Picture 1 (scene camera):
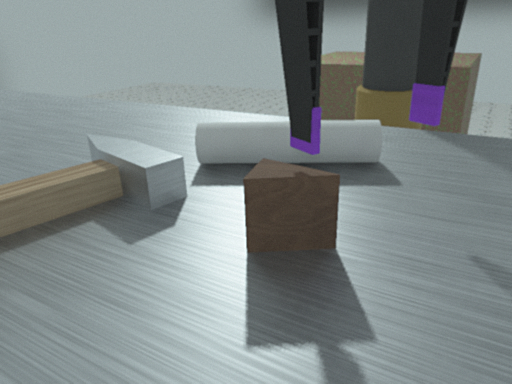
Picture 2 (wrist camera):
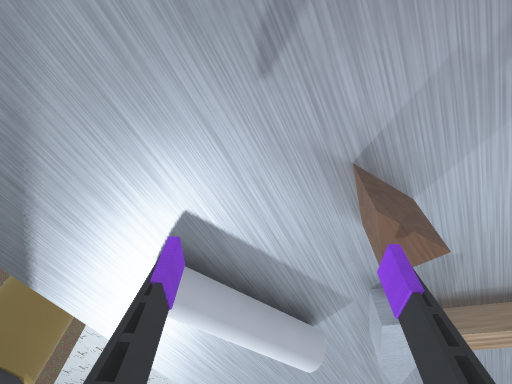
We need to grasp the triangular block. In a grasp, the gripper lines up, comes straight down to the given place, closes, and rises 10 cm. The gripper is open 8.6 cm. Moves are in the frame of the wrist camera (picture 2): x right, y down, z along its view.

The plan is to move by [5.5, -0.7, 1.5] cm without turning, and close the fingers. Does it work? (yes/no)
yes
